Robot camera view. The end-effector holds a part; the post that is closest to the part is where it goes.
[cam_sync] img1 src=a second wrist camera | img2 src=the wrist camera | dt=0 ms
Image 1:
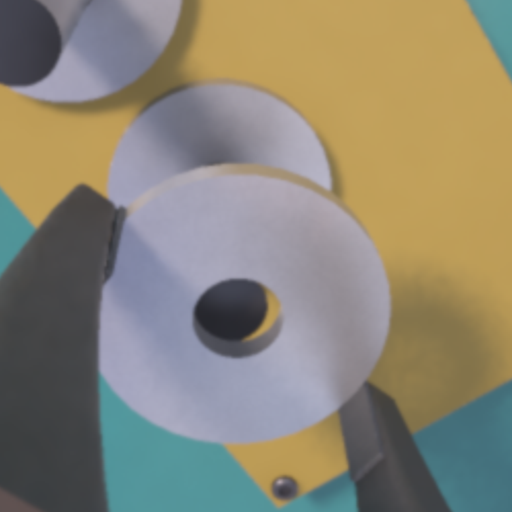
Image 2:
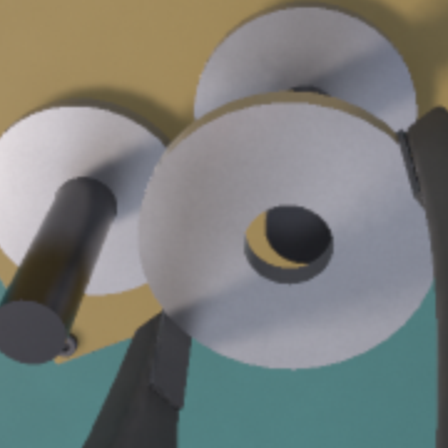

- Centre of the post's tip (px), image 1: (226, 307)
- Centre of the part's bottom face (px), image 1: (236, 303)
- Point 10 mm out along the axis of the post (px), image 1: (228, 337)
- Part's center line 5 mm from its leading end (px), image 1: (237, 318)
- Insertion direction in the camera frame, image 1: [-0.02, -0.45, 0.89]
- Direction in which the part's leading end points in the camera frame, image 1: [-0.02, -0.45, 0.89]
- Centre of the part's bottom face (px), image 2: (289, 229)
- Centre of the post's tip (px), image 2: (305, 228)
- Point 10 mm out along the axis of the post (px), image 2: (305, 258)
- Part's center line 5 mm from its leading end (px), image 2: (288, 244)
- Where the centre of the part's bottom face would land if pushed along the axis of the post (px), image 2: (289, 217)
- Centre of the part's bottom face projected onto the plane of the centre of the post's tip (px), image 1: (235, 291)

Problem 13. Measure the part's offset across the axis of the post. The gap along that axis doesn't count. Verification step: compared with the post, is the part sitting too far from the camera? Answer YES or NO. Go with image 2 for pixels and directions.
NO

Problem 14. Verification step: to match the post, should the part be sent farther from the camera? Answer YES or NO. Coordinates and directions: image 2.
YES
